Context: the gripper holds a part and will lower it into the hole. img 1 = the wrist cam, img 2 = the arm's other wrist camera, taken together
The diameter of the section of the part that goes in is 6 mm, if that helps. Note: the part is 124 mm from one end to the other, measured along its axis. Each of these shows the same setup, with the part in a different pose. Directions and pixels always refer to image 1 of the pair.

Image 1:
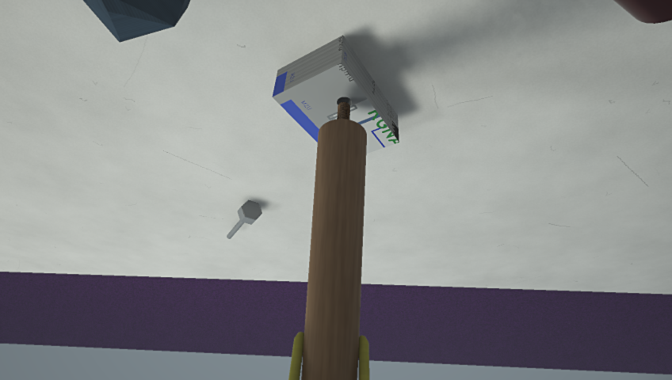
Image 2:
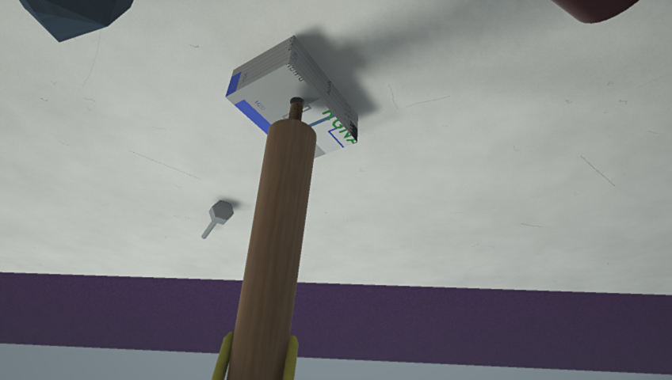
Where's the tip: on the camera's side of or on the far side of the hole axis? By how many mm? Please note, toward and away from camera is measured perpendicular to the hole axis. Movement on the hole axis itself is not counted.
0.0 mm
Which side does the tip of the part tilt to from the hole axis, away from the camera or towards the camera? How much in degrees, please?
0°
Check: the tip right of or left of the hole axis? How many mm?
0.0 mm
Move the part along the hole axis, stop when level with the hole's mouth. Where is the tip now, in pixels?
(344, 102)
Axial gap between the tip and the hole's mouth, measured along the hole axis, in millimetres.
2.6 mm

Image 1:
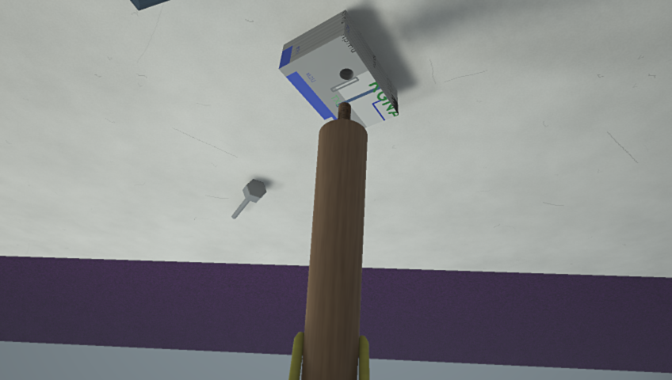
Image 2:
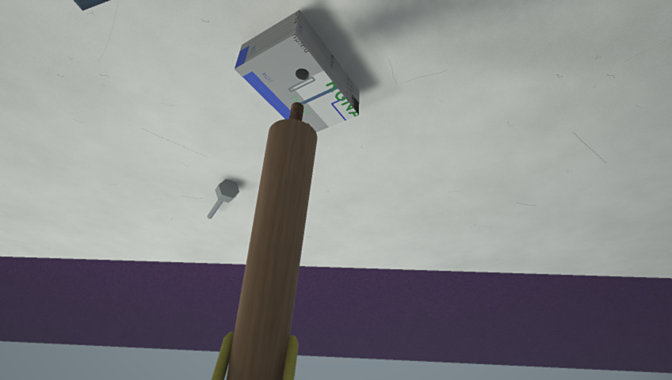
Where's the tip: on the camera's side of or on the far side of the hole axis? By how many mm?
0.4 mm to the far side
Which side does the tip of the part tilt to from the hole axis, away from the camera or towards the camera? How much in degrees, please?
0°
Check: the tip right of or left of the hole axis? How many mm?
0.0 mm
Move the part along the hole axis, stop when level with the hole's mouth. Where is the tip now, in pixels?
(346, 74)
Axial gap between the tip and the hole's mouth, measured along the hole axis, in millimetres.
22.2 mm

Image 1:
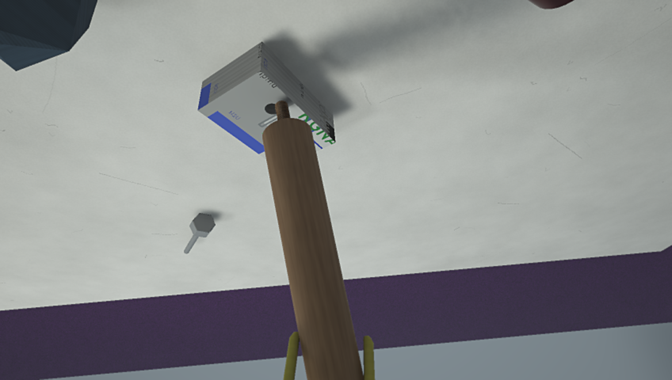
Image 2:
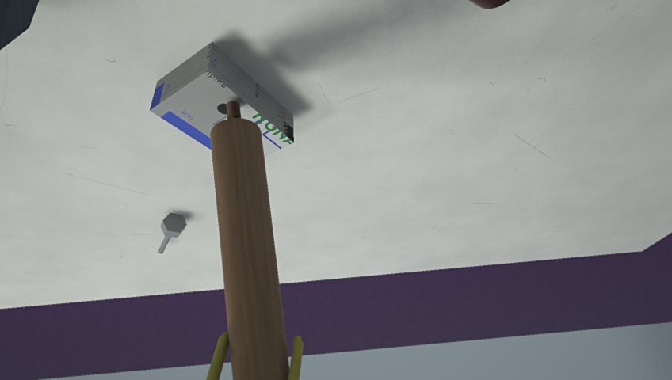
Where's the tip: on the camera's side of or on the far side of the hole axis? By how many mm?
4.1 mm to the camera's side
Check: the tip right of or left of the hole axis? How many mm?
4.0 mm right
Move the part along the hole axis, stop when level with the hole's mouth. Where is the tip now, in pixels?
(281, 102)
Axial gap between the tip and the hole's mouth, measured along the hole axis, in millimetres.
1.4 mm

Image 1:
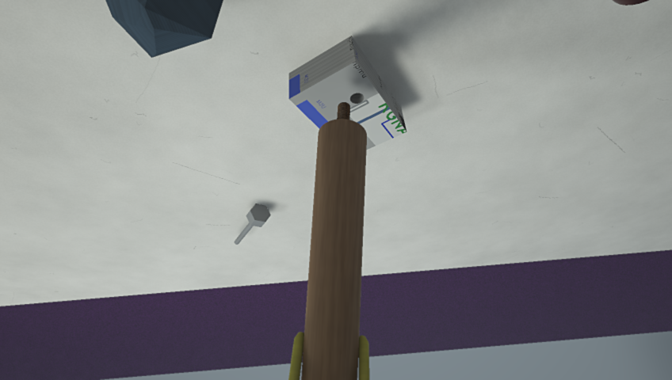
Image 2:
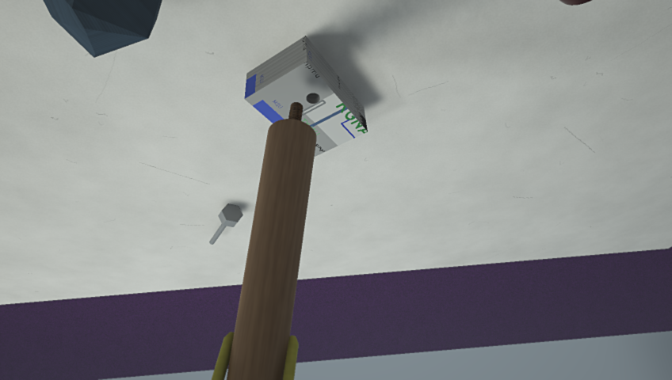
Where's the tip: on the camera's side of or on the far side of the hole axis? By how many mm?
8.1 mm to the camera's side
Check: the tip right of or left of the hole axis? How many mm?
6.7 mm left
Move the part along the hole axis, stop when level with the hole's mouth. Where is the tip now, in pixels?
(341, 87)
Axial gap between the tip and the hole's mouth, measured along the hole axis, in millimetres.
12.7 mm
